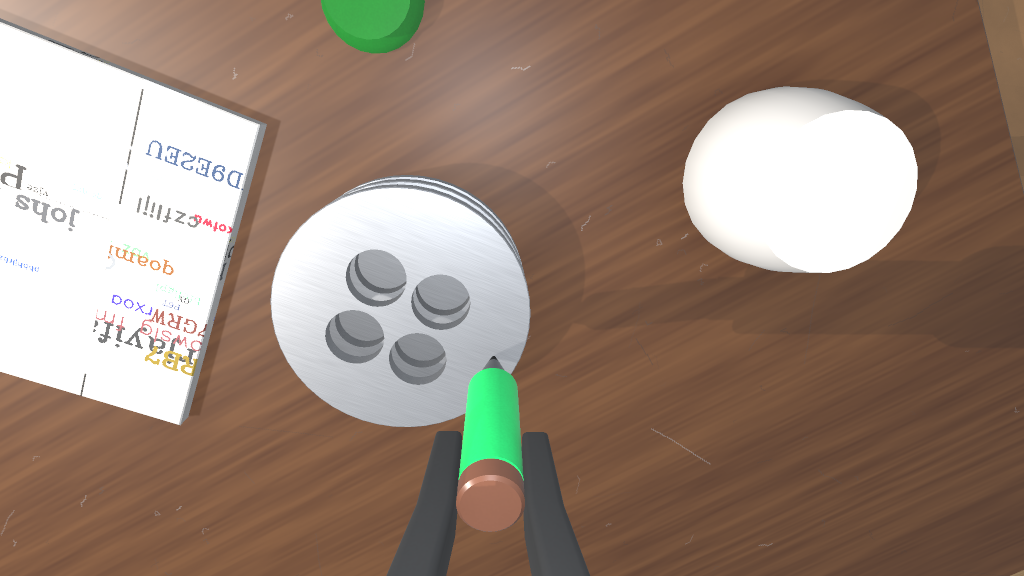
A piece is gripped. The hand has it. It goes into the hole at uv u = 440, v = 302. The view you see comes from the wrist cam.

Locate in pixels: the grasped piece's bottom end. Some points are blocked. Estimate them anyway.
(493, 357)

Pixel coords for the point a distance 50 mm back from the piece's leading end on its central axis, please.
(492, 423)

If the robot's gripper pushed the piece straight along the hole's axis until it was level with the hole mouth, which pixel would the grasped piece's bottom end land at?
(493, 356)

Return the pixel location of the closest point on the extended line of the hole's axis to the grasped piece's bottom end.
(440, 303)

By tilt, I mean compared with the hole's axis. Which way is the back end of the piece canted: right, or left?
It's canted left.

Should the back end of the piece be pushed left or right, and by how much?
Right, 2°

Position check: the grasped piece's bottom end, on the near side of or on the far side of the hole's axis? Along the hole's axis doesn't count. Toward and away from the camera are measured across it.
Far side

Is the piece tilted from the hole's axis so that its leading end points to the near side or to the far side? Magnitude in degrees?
0 degrees

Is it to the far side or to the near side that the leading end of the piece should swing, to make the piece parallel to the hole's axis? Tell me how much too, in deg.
0 degrees

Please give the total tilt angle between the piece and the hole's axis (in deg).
2 degrees
